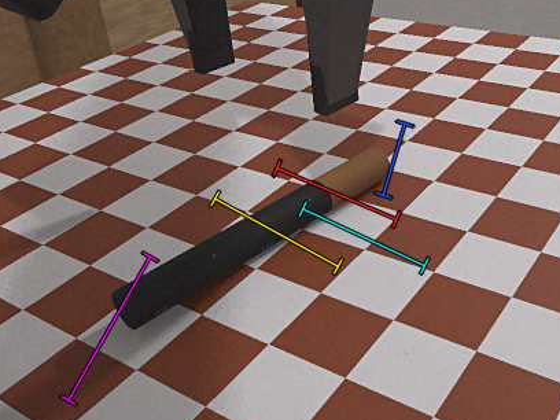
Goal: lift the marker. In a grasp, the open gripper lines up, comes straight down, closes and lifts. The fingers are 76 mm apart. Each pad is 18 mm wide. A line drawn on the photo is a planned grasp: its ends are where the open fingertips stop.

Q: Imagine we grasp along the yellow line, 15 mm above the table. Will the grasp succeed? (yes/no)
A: no
